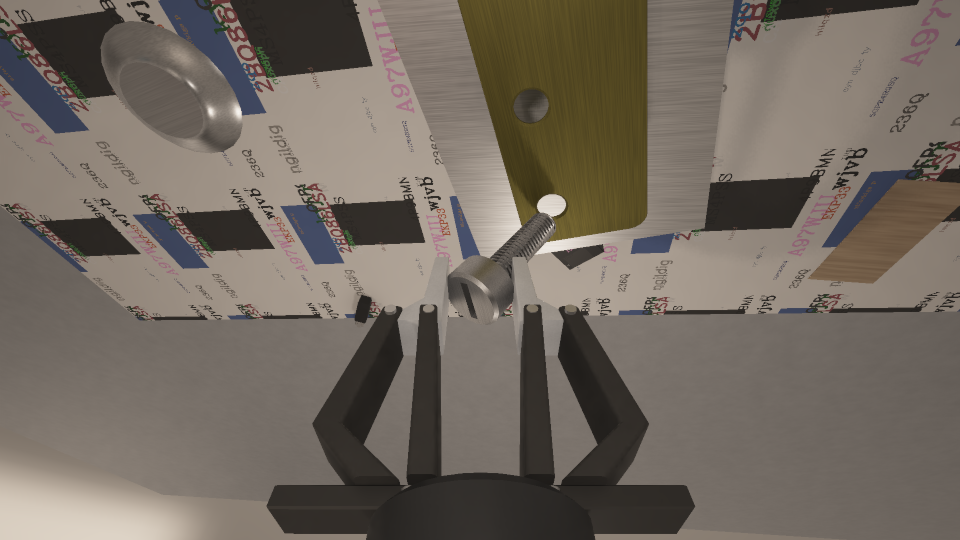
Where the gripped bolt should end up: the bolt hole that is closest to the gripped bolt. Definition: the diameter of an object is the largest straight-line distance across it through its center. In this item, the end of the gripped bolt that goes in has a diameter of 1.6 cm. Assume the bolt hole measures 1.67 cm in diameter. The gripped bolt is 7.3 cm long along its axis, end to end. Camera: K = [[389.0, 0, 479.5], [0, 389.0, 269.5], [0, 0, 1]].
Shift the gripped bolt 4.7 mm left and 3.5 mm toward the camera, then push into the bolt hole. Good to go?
No. That move goes the wrong way. Swing the gripped bolt's back end 29° right and 9° away from the camera, pivoting on its tip. Move the gripped bolt 4.7 mm right and 3.5 mm toward the camera. Then push it straight in.
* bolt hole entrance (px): (551, 207)
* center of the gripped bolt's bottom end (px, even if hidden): (544, 224)
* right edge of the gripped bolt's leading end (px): (555, 226)
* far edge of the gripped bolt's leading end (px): (544, 234)
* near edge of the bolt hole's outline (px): (550, 195)
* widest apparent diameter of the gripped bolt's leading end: 25 px
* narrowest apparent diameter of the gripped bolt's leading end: 19 px
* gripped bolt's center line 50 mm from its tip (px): (496, 272)
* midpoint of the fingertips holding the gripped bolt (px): (480, 273)
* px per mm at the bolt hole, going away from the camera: 1.4
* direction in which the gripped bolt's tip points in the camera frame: [0.57, -0.56, 0.61]
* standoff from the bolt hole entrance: 10.5 mm
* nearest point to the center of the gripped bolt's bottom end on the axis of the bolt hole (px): (552, 218)
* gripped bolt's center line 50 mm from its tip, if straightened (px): (547, 289)
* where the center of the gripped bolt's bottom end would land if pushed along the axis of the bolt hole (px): (543, 212)
